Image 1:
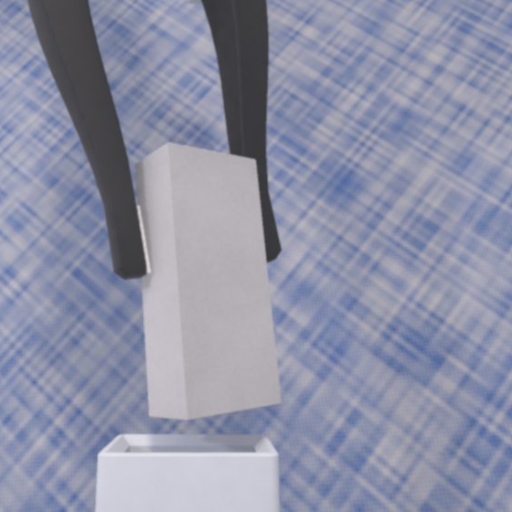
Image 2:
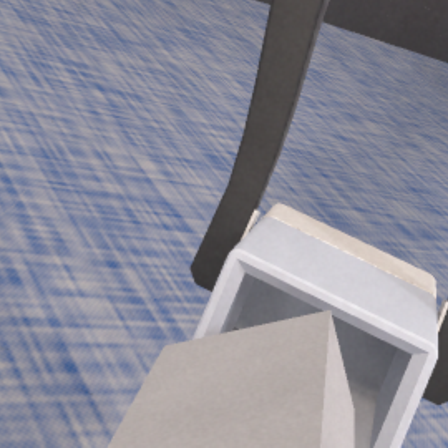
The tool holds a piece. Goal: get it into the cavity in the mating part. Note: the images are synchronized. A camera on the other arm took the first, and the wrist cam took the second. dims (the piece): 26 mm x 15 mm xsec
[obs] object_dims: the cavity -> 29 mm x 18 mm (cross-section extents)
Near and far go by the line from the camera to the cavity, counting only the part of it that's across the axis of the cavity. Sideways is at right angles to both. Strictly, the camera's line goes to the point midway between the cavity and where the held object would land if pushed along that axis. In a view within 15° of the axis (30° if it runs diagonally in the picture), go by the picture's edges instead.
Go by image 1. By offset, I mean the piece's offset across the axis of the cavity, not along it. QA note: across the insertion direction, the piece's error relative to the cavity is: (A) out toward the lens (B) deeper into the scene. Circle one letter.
B
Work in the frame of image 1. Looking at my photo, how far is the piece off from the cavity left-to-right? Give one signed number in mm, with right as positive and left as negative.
+5.8 mm
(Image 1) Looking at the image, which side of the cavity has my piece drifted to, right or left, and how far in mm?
Right, 5.8 mm
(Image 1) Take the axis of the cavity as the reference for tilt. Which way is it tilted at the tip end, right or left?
right
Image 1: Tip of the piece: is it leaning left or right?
Right.
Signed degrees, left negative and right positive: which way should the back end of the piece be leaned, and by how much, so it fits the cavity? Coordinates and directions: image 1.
+4.7°
